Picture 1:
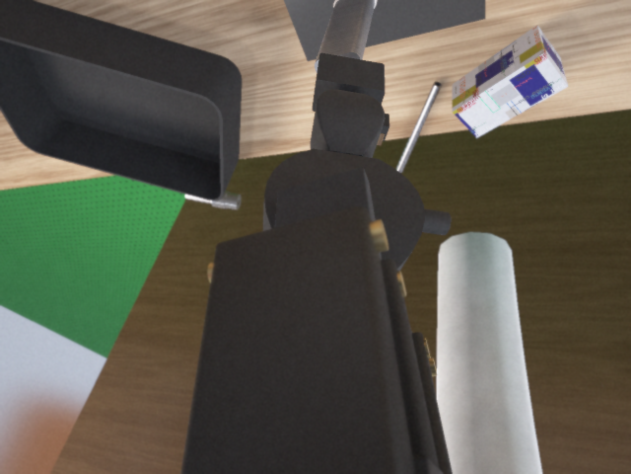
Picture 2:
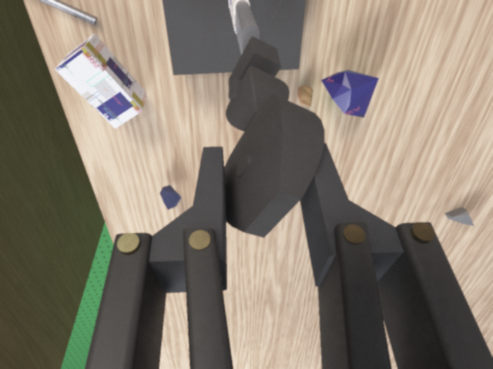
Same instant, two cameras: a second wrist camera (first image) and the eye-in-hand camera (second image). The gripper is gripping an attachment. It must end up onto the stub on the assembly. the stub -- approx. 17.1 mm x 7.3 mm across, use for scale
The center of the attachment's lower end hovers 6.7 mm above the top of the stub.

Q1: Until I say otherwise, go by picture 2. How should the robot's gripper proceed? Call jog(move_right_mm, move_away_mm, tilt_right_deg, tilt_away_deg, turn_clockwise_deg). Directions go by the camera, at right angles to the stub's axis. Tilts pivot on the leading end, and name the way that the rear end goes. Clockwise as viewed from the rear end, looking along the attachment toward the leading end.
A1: jog(1.8, -4.9, 4, -5, -28)

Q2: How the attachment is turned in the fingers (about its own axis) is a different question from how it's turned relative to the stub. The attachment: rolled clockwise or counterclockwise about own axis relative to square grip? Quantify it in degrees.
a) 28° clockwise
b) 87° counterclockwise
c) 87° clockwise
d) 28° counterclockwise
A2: a
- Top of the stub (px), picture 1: [337, 65]
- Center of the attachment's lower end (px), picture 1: [349, 74]
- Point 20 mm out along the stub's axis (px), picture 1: [327, 100]
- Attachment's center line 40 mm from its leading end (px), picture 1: [344, 157]
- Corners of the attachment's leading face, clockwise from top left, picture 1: [319, 52], [385, 63], [375, 94], [315, 84]
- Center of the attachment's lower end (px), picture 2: [251, 64]
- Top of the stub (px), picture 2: [250, 46]
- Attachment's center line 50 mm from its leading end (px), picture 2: [261, 139]
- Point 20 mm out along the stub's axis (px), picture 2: [256, 64]
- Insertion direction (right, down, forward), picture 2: [-0.08, -0.64, 0.76]
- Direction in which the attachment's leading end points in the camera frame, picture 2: [-0.04, -0.72, 0.69]
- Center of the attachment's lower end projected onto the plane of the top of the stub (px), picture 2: [250, 59]
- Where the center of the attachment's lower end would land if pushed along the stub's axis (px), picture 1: [351, 63]

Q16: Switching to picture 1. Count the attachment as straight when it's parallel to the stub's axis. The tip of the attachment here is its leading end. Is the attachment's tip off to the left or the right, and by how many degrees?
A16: The left, 6°

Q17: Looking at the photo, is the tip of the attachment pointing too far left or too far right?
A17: It's pointing too far left.
